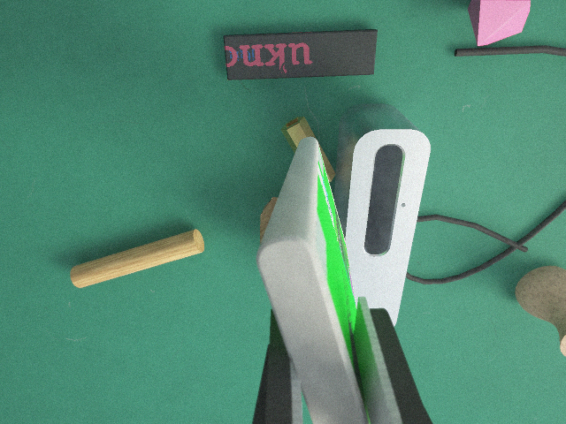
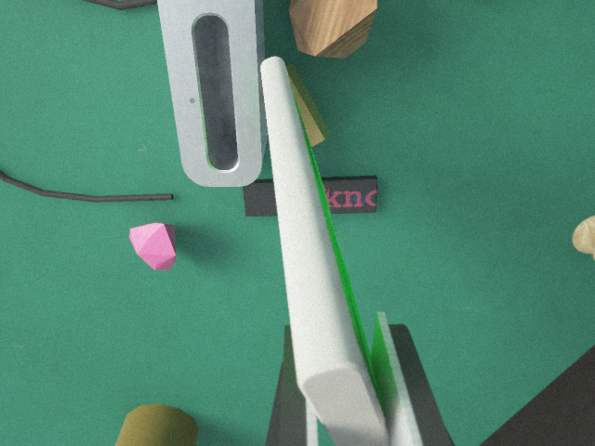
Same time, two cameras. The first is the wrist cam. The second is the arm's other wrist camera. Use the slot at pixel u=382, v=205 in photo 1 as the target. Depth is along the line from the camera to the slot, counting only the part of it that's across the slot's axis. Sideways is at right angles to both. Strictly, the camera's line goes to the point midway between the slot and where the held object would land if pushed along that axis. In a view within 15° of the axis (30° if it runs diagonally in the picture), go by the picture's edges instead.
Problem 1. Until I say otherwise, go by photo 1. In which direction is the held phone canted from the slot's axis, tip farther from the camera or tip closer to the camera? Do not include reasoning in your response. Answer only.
farther
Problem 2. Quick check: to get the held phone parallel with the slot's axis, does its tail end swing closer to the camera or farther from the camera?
farther
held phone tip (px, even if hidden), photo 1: (323, 197)
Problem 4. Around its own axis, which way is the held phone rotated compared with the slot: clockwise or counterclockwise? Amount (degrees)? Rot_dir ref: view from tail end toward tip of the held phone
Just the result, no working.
counterclockwise, 17°
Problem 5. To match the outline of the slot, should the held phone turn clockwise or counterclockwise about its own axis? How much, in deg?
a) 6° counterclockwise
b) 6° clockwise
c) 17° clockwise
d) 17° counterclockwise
c
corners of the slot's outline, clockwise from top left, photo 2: (191, 15), (226, 15), (238, 170), (209, 170)
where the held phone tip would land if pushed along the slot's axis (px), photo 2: (293, 121)
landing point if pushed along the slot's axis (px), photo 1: (321, 189)
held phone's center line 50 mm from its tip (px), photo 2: (311, 207)
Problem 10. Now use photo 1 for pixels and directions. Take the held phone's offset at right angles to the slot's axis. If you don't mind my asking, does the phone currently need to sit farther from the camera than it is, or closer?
farther
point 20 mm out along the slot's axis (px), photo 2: (207, 113)
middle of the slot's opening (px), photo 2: (217, 100)
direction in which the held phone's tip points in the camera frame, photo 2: [-0.10, -0.65, 0.76]
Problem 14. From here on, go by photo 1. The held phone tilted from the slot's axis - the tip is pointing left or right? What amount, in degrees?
right, 1°
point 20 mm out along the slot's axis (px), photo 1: (393, 226)
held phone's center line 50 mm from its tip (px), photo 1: (324, 239)
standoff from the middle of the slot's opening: 8.2 mm
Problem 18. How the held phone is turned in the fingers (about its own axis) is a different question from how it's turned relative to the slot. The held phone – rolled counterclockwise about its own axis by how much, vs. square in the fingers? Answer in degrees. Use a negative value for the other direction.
17
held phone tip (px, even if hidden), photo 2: (293, 127)
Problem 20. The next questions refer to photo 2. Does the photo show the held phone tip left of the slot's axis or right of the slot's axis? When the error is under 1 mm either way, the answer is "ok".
right
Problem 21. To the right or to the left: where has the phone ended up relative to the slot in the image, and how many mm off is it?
To the right, 29.4 mm
